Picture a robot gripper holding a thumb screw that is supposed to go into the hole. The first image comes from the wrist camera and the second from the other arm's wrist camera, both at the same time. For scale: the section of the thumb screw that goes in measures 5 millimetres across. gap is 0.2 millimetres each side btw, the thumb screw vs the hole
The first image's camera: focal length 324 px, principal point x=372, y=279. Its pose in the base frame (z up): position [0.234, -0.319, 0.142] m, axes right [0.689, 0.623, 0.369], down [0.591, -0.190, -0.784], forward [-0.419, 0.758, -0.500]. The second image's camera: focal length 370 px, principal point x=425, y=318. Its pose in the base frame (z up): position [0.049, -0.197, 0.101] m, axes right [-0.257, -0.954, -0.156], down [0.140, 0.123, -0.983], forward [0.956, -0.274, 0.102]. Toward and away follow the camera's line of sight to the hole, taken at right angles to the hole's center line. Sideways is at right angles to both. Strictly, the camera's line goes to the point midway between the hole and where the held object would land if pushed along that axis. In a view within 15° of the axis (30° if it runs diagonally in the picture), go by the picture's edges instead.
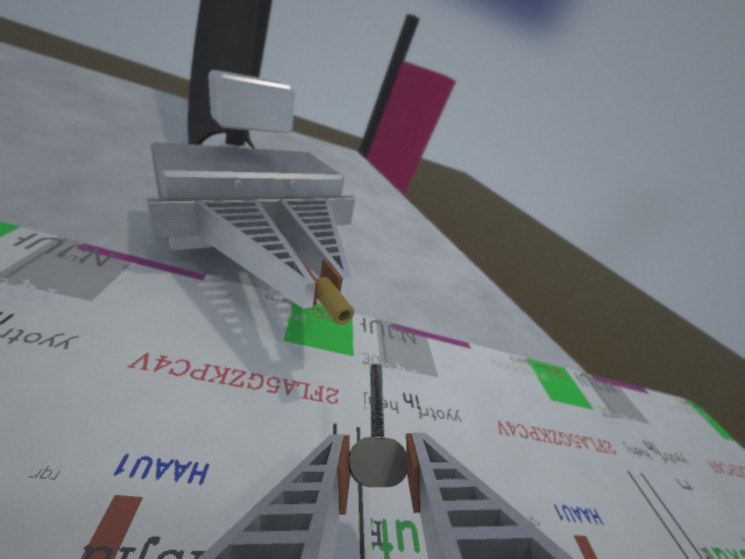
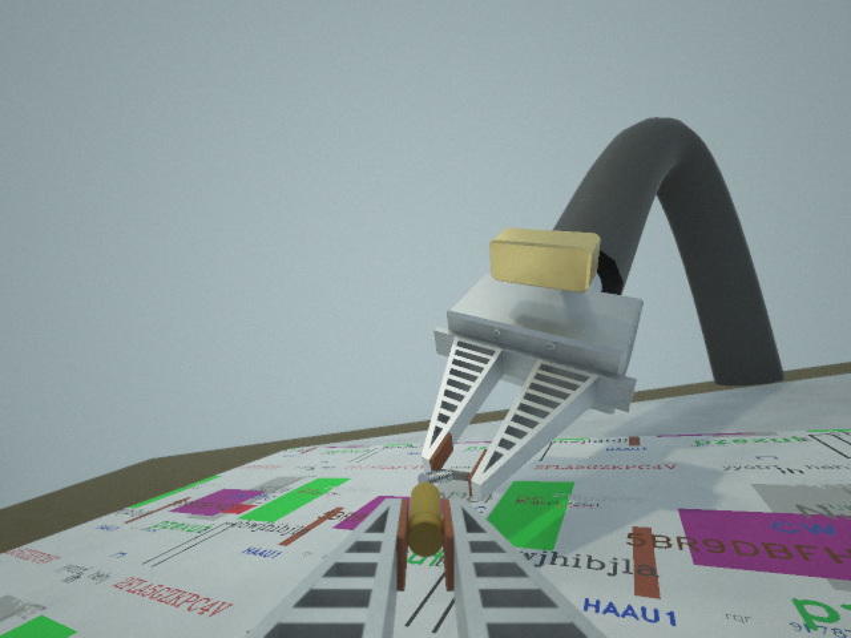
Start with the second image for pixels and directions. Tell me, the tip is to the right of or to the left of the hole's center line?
left
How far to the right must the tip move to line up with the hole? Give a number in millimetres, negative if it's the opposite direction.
1
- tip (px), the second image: x=422, y=479
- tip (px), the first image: x=376, y=365
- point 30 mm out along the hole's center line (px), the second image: x=425, y=462
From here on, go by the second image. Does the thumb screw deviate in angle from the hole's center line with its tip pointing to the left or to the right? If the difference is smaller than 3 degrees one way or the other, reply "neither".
left
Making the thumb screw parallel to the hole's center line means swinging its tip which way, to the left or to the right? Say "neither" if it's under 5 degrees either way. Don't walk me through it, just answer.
right
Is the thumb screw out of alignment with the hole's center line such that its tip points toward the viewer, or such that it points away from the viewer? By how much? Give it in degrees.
19 degrees toward
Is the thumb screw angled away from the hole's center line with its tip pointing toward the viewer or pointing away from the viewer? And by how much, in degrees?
19 degrees toward
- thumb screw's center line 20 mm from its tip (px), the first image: x=377, y=419
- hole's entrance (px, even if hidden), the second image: x=425, y=496
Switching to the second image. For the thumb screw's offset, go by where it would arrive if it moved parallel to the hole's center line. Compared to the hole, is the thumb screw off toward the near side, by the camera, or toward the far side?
Toward the far side, 5 mm.
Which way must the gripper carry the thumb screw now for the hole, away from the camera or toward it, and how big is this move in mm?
Toward the camera, 5 mm.
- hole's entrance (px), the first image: x=344, y=316
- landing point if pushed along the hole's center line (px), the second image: x=421, y=511
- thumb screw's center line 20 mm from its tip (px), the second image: x=442, y=476
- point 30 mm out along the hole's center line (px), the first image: x=382, y=366
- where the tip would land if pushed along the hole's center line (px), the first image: x=345, y=324
